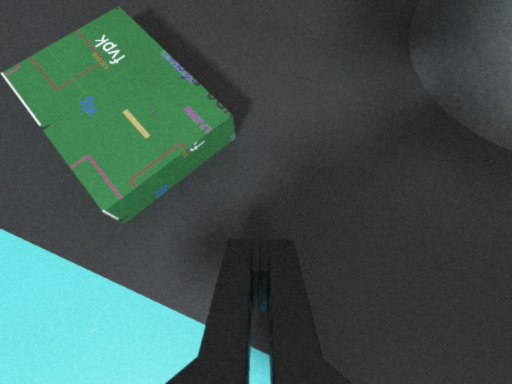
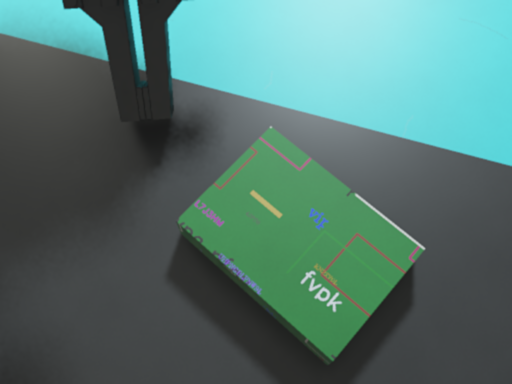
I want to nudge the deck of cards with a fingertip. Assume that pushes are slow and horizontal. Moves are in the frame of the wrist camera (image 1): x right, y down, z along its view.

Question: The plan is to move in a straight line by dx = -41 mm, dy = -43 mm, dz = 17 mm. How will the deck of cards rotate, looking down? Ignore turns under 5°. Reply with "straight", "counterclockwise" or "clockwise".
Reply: straight

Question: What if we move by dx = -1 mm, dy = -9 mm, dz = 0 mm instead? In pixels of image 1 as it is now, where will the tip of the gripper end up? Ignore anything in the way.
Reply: (258, 234)

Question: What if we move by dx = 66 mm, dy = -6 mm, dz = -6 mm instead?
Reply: (465, 246)
